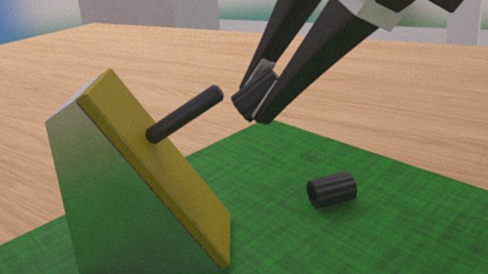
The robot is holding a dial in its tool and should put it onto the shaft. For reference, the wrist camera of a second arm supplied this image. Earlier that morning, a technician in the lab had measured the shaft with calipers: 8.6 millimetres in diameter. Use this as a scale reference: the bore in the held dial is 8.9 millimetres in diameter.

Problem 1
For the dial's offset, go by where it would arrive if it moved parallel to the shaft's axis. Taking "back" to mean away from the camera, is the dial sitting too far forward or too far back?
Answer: too far back
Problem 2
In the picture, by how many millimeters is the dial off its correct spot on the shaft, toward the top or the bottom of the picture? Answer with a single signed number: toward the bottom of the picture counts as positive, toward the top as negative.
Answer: +12.5 mm
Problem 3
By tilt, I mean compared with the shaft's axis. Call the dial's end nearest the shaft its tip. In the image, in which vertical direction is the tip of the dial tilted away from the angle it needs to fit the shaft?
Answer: Down
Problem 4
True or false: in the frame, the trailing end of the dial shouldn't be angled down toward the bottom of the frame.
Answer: False
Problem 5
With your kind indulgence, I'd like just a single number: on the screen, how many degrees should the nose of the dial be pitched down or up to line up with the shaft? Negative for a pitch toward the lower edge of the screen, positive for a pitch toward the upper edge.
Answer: +5°
